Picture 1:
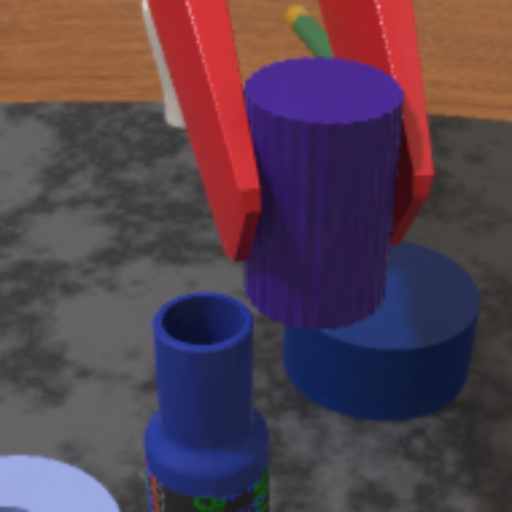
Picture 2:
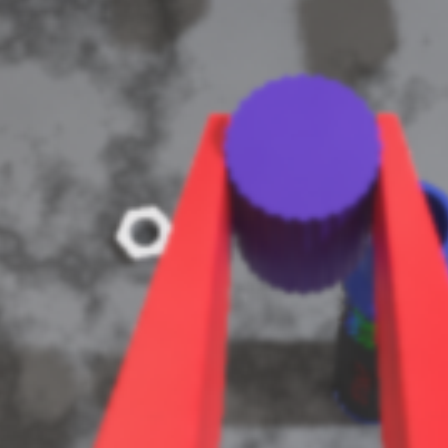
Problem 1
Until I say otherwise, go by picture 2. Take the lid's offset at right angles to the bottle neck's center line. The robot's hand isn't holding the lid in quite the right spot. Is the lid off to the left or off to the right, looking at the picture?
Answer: It's off to the left.

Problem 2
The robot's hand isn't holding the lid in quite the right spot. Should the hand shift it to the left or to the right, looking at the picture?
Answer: It should shift it to the right.

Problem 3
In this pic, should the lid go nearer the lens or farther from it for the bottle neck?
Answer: Farther

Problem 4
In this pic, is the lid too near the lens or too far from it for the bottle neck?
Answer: Too near

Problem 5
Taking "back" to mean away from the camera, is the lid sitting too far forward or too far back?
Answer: too far forward
